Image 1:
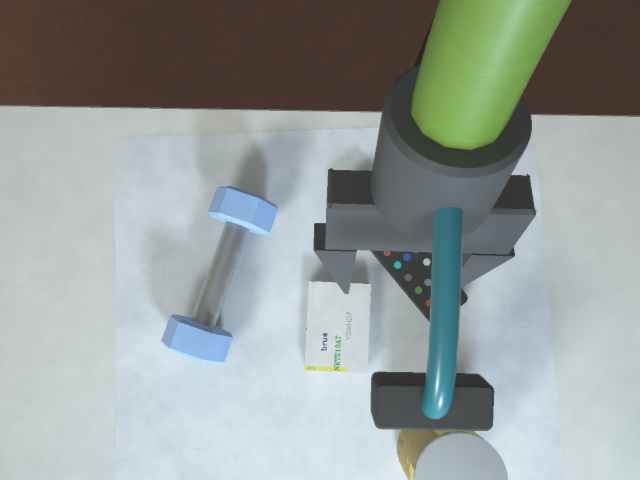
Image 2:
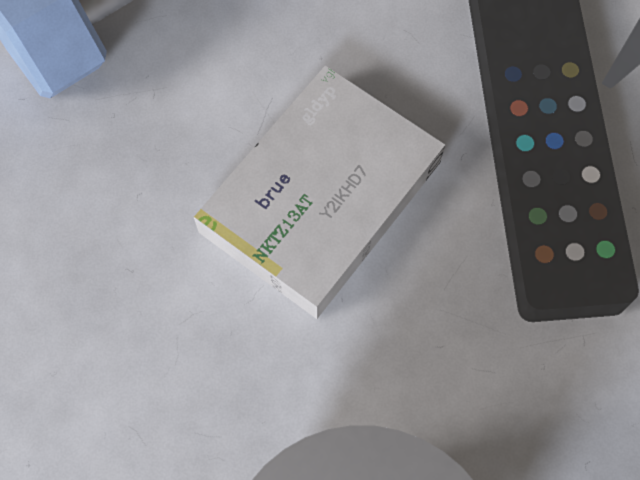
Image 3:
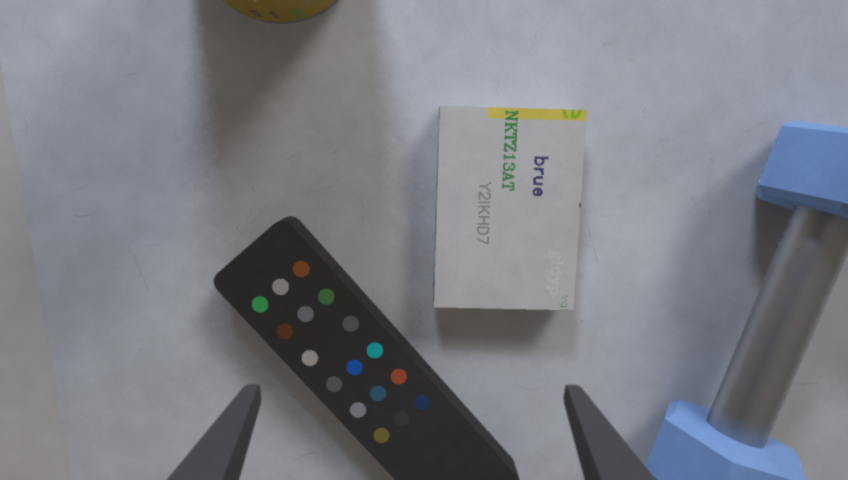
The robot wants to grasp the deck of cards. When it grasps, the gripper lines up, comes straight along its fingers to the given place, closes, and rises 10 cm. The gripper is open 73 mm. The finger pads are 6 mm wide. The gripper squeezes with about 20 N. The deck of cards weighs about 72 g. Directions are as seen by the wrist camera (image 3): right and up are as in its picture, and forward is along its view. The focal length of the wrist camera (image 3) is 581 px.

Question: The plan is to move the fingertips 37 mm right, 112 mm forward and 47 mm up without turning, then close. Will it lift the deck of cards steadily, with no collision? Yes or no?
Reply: Yes

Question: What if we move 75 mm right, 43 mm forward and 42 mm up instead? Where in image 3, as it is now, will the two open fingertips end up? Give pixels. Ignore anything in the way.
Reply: (537, 220) and (767, 221)

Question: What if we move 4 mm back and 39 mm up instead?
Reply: (256, 228) and (568, 229)
